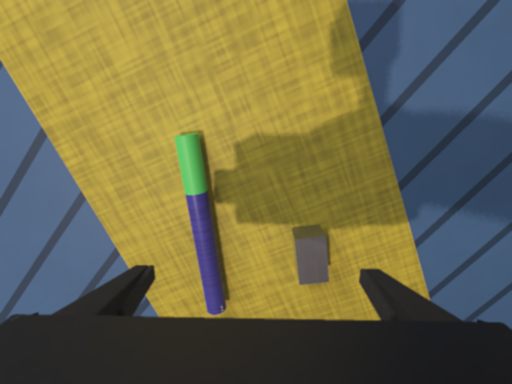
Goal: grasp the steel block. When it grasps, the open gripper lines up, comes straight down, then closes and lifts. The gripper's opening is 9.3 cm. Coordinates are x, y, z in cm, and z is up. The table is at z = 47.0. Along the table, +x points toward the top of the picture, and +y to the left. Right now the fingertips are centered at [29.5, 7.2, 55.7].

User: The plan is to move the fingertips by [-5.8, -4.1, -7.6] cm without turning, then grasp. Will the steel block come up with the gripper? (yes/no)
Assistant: no
